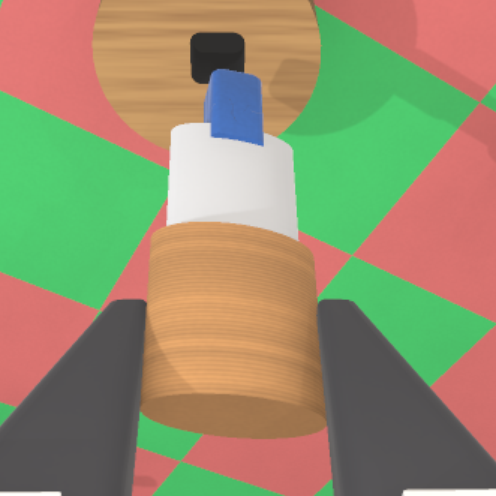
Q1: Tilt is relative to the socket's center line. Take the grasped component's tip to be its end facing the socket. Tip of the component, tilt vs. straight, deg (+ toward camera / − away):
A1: 12°
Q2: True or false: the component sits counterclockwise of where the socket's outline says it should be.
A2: False.
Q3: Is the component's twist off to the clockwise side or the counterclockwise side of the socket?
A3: clockwise
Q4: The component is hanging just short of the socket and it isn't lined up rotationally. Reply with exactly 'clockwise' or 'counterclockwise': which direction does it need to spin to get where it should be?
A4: counterclockwise
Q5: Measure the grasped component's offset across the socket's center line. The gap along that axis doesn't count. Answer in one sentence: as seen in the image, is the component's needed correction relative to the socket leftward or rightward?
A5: Its needed correction is leftward.
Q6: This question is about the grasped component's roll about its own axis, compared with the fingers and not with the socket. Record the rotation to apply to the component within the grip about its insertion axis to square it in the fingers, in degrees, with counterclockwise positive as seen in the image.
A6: +13°
